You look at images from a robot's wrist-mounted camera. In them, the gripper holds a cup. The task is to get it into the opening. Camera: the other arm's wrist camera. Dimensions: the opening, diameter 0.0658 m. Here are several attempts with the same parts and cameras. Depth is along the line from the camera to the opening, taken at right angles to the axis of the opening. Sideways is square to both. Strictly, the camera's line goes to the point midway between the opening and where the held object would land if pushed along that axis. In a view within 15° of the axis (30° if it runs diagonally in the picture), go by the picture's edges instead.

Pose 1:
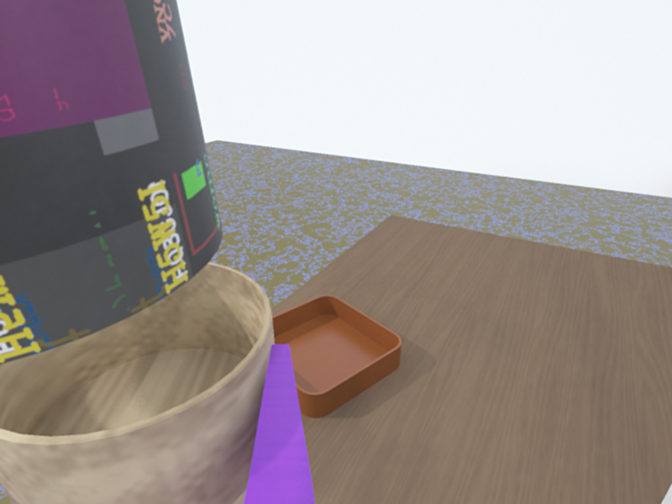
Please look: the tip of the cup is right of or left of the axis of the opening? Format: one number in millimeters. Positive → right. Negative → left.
-9.3
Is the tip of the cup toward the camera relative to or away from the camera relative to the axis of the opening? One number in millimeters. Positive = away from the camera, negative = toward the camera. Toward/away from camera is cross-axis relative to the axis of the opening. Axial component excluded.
-23.6
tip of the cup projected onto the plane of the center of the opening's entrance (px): (103, 401)

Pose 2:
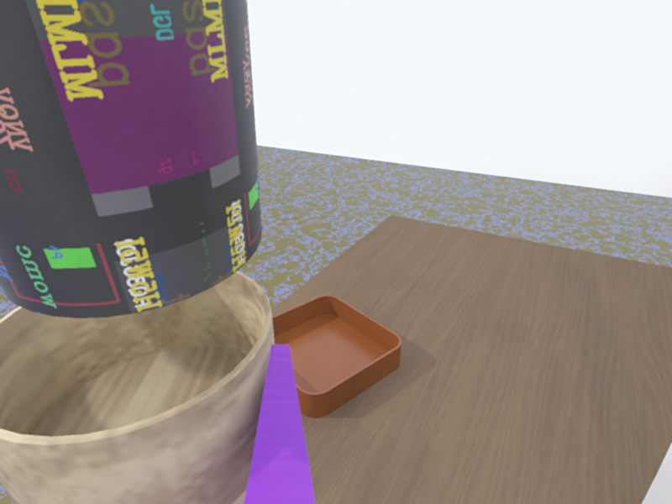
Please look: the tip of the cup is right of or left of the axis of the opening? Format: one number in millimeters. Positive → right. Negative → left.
+6.6
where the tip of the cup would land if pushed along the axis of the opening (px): (161, 322)

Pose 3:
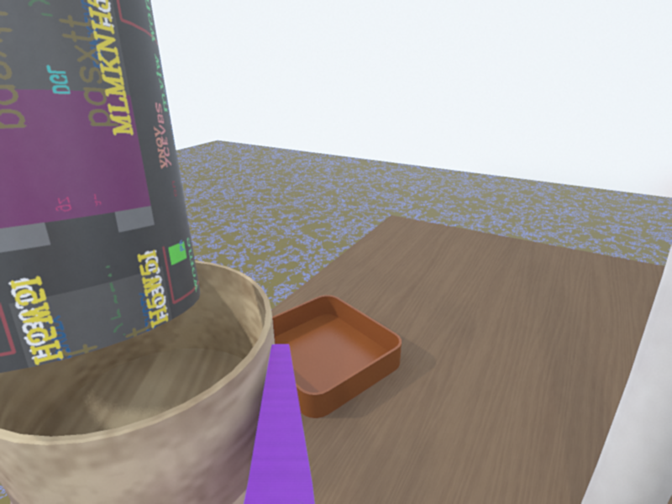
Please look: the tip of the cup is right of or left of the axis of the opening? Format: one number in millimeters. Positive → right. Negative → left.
-10.3
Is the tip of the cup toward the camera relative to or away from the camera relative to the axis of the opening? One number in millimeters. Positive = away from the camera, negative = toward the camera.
-2.2
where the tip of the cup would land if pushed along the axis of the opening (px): (85, 344)

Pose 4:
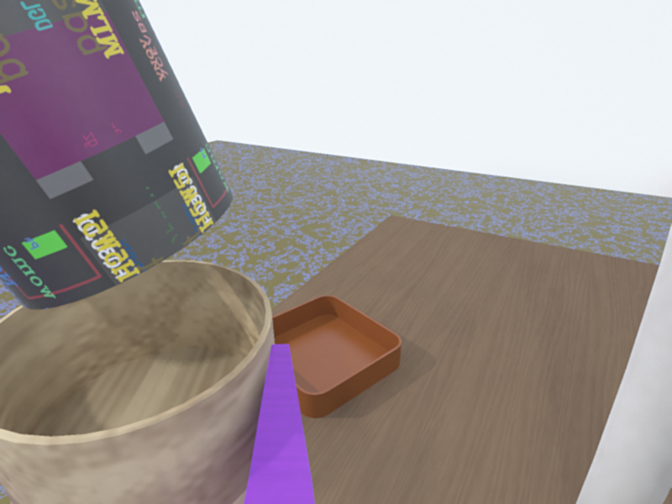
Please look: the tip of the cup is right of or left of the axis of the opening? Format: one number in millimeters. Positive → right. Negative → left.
+5.4
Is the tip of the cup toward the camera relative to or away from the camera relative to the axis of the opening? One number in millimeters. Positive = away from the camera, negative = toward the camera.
+9.4
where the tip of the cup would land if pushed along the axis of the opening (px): (148, 300)

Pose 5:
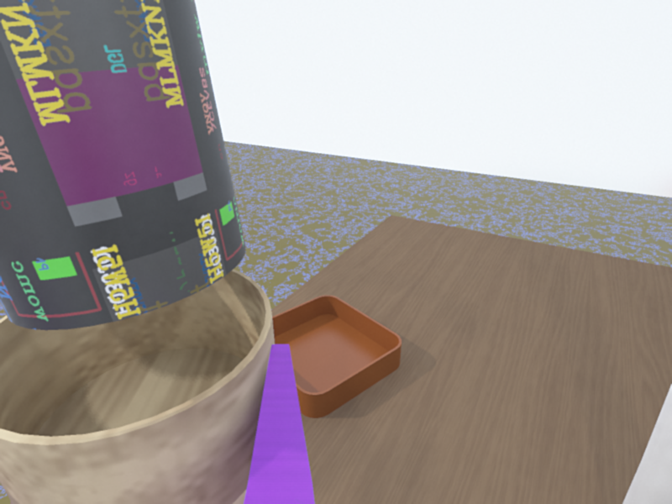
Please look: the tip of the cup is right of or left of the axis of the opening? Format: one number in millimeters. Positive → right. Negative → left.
+4.4
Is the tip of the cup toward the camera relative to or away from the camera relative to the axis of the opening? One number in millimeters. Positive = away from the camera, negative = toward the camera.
+4.5
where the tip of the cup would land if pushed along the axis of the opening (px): (147, 310)

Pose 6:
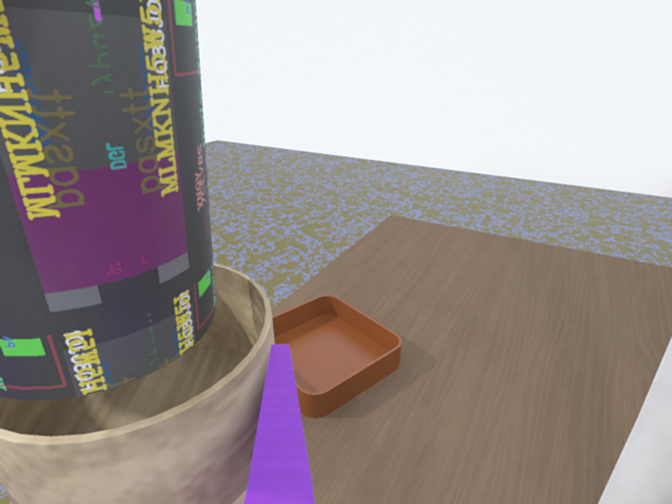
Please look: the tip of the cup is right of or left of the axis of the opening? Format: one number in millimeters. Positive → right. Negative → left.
-5.8
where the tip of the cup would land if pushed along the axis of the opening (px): (103, 328)

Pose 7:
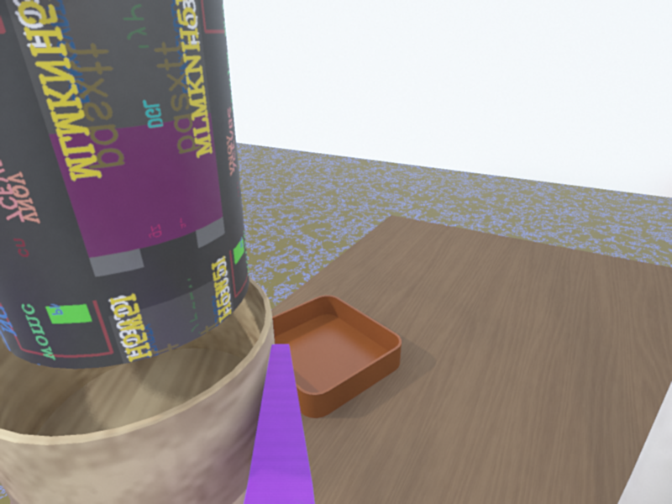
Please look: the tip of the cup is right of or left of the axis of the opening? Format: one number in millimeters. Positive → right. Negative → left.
+3.0
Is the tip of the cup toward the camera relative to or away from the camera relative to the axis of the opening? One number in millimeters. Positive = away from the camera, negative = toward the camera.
+0.5
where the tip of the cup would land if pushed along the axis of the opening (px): (143, 320)

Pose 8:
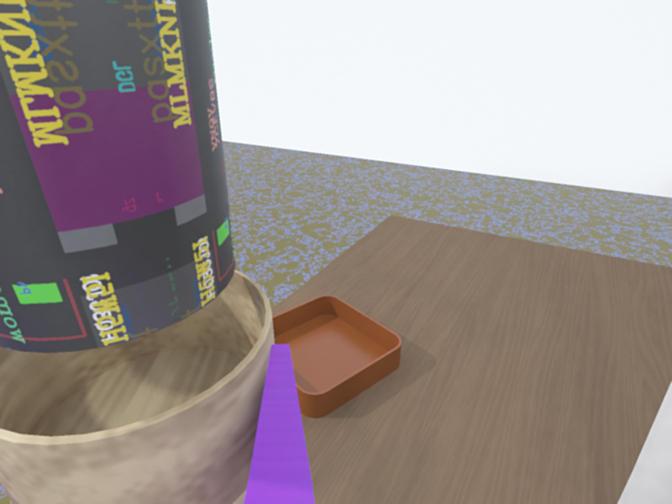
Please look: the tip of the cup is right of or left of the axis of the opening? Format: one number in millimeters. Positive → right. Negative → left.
0.0
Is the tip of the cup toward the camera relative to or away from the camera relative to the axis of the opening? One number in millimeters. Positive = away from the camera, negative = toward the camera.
0.0
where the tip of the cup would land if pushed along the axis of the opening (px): (131, 324)
